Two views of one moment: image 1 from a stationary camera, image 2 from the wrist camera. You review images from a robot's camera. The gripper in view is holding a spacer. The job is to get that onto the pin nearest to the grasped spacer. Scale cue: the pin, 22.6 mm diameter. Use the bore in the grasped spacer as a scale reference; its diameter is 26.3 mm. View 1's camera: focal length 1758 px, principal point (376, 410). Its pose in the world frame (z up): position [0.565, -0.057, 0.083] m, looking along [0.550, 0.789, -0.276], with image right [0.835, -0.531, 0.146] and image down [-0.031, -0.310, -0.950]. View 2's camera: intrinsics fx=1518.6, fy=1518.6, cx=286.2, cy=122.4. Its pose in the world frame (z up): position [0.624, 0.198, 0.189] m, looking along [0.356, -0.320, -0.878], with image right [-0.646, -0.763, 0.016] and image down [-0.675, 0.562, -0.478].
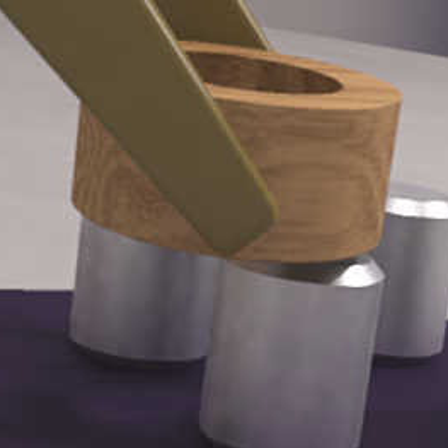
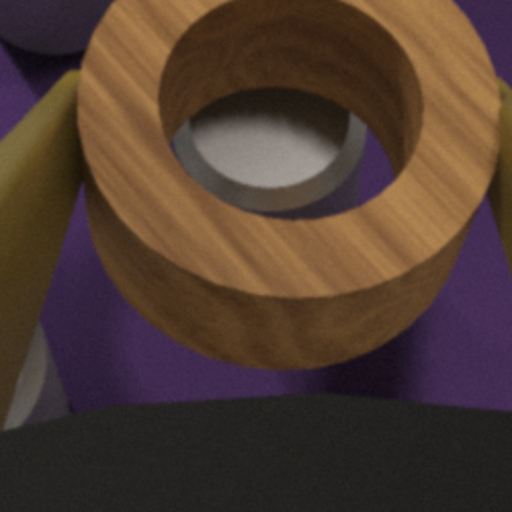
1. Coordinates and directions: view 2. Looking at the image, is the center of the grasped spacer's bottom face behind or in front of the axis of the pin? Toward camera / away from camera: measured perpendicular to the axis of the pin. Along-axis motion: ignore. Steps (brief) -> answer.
View 2: lower end at (277, 189), pin at (269, 114)
View 1: lower end at (227, 217), pin at (304, 250)
Let g be the gap along the axis, d the offset away from view 2's camera, and s the offset to the right in view 2
s ≈ 1.0 mm
In view 2 it looks -8.2 mm out along the axis: 0.48 g + 0.88 d - 0.01 s = -8.2
In view 1 it looks 2.8 mm out along the axis: 0.98 g - 0.03 d - 0.19 s = 2.8
Solving: g = 2.7 mm, d = -10.8 mm
Answer: in front

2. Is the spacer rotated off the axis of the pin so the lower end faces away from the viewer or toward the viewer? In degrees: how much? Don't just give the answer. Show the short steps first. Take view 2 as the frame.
If it were straight, the spacer would be seen about 26° from end-on
It's seen about 27° from end-on
Its tail end leans 27 - 26 = 1° away from the viewer, so its lower end points toward the viewer
Answer: 1 deg toward

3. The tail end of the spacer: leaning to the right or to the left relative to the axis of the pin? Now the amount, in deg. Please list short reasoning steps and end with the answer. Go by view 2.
Lower end at (277, 189)
10 mm back along its center line: (284, 146)
If it were straight, that would be at (278, 147)
The difference has a component of 5.9 px to the right
At about 9.62 px/mm, that's 5.9 / 9.62 = 0.6 mm
Its tail end leans asin(0.6 / 10) = 3° that way, so its lower end points to the left
Answer: 3 deg right

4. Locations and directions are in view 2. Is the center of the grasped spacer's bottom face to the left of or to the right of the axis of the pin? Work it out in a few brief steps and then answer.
Lower end at (277, 189), pin at (269, 114)
Gap along the axis ≈ 2.8 mm
Pushed straight on, it lands at (277, 200)
Its miss has a component of 9.2 px to the right
Scale that way ≈ 8.85 px/mm
Offset = 9.2 / 8.85 = 1.0 mm
Answer: right
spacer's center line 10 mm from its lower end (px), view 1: (236, 144)
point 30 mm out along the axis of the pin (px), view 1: (335, 25)
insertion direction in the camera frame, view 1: [-0.15, 0.95, 0.28]
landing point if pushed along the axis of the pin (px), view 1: (224, 237)

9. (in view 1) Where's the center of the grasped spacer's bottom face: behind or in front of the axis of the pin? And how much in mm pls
1.0 mm behind

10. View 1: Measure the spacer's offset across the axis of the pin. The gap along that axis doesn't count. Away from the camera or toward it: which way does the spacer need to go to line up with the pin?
toward
